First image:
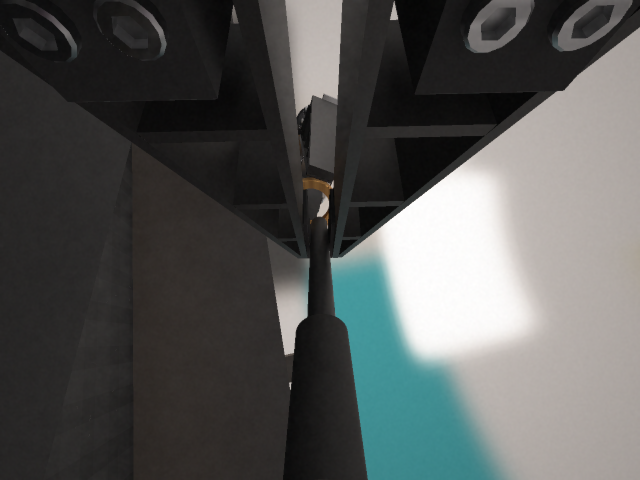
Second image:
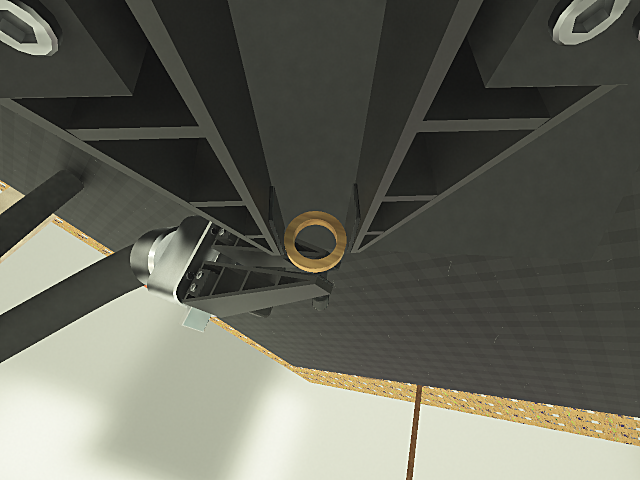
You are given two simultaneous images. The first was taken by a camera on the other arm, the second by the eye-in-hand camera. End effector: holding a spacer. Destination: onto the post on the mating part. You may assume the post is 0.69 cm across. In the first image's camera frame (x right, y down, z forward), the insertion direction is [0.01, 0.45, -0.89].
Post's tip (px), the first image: (319, 224)
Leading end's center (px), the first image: (310, 206)
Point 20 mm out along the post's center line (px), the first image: (318, 207)
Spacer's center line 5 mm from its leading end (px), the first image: (311, 203)
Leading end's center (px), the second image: (315, 243)
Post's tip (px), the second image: (321, 262)
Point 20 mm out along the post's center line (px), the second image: (321, 246)
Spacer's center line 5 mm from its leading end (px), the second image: (315, 238)
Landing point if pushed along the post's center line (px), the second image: (315, 252)
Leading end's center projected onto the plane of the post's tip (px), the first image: (310, 215)

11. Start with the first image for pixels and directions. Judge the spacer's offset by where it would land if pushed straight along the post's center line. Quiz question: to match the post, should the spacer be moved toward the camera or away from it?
Away from it

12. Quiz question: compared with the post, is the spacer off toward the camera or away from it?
Toward it
